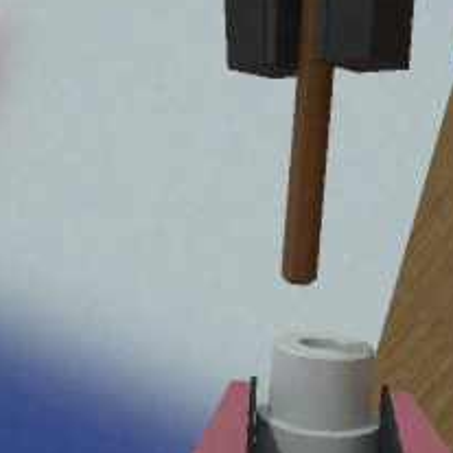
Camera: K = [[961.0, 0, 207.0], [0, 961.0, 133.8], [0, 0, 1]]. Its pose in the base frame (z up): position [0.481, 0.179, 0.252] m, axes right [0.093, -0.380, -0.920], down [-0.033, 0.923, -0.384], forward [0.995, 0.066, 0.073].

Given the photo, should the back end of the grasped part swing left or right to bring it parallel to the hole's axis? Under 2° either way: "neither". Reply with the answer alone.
neither

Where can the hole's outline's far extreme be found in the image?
(323, 337)

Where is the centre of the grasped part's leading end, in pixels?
(298, 282)

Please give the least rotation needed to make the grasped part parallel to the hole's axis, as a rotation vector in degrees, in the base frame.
[-1, 0, 0]

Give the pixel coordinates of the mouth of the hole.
(323, 343)

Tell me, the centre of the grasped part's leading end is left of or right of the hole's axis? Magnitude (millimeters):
left, 3.6 mm

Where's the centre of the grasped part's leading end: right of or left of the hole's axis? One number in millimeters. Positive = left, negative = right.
3.6

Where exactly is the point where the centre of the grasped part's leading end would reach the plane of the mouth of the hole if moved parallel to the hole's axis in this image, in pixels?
(293, 356)

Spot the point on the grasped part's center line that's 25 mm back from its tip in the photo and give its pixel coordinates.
(315, 74)

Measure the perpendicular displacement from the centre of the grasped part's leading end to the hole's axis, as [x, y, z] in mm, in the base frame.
[7.6, -1.2, -3.6]

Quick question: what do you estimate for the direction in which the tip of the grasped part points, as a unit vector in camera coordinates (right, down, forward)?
[-0.08, 1.00, 0.05]

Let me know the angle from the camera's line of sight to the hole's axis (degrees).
76°

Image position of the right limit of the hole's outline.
(346, 345)

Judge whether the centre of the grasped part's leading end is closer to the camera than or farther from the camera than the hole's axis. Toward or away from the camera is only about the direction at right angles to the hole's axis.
closer

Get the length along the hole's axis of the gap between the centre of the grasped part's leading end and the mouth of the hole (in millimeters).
8.9 mm

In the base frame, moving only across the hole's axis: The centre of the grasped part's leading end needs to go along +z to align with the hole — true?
no

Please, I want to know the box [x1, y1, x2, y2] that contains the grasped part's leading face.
[286, 280, 310, 285]
